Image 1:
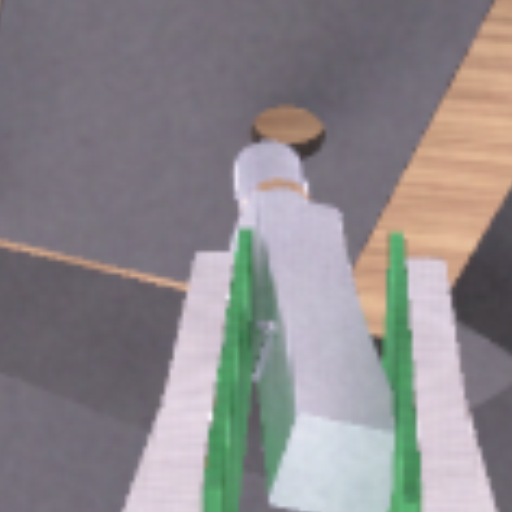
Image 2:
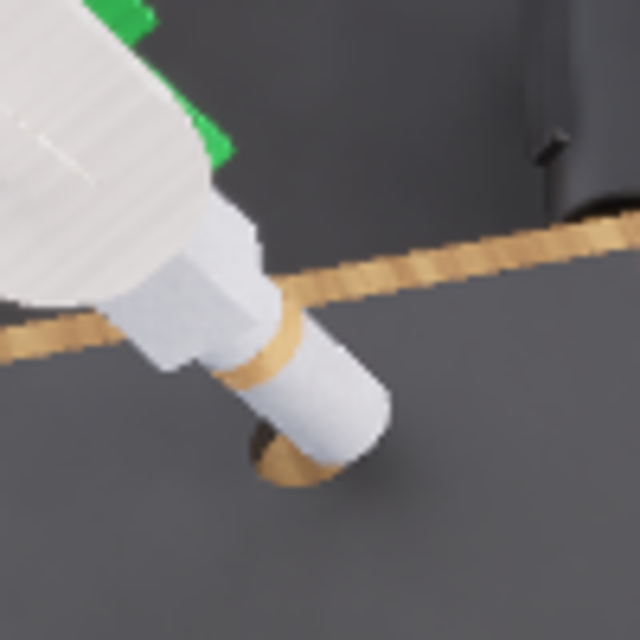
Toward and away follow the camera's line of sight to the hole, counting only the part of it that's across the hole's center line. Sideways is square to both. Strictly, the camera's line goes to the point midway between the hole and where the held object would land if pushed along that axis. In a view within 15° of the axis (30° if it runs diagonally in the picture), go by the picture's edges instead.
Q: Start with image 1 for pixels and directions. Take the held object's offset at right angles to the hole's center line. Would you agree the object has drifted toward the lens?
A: No

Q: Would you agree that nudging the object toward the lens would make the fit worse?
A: No

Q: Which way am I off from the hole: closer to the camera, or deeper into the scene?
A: Deeper into the scene.

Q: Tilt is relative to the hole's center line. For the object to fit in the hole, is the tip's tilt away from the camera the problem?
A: Yes

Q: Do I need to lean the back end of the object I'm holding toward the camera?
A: No.

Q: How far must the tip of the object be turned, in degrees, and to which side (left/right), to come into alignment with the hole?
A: 7 degrees, right

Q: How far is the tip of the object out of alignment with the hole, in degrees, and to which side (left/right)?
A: 7 degrees, left

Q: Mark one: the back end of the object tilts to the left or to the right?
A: right

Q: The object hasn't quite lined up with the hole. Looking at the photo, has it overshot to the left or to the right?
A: It has overshot to the left.

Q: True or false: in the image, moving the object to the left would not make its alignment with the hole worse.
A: False
